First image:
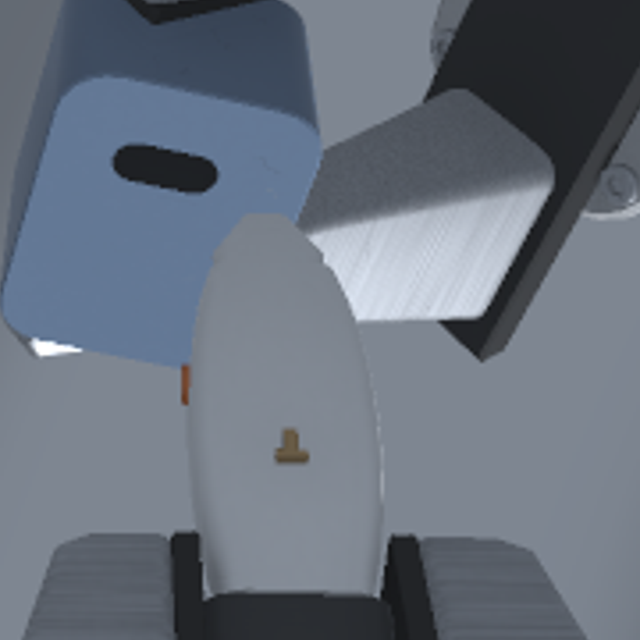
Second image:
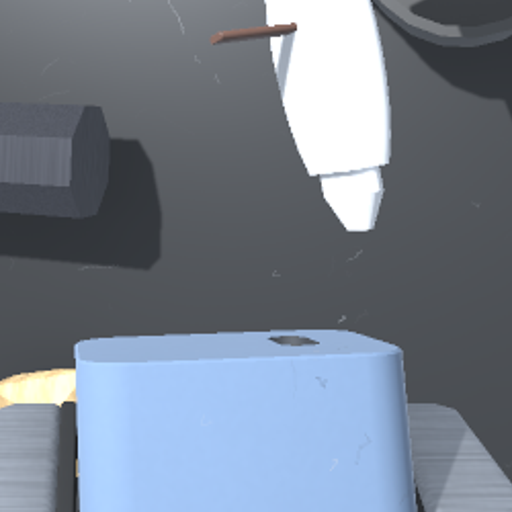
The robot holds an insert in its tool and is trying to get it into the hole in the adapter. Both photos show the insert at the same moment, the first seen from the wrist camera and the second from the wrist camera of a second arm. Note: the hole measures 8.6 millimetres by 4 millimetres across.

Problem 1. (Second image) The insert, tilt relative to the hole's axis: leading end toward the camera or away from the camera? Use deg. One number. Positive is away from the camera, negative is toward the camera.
+5

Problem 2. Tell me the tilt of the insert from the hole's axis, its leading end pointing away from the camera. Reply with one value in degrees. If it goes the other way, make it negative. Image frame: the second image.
+5

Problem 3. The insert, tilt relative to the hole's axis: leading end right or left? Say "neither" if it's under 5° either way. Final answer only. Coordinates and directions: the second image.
Right

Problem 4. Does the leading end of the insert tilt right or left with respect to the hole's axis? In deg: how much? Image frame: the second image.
7° right

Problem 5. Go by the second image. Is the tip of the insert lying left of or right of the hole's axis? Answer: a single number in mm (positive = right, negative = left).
+7

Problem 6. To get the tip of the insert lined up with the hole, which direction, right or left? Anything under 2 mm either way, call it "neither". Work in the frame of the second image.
Left

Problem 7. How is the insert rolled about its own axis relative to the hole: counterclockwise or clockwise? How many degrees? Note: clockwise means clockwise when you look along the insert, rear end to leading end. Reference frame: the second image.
13° counterclockwise

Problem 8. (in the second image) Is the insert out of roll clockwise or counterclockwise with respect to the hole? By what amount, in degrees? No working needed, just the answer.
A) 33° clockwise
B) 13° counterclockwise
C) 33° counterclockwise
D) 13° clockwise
B

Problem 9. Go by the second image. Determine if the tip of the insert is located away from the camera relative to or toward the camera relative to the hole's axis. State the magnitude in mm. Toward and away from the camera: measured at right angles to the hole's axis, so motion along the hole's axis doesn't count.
4 mm toward
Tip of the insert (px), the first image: [265, 219]
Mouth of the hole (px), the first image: [165, 168]
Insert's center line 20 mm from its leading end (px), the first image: [284, 466]
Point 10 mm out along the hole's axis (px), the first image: [165, 255]
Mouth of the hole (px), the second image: [292, 340]
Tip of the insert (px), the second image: [360, 229]
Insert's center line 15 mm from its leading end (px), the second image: [329, 75]
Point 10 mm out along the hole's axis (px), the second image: [285, 238]
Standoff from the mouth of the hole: 11 mm
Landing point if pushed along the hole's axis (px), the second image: [370, 344]
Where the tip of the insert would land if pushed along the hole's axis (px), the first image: [257, 128]

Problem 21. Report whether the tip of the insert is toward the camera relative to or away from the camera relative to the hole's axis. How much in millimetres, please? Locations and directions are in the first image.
4 mm toward

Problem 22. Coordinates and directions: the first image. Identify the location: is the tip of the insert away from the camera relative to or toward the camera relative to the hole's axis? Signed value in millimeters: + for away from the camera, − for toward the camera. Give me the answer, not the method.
-4
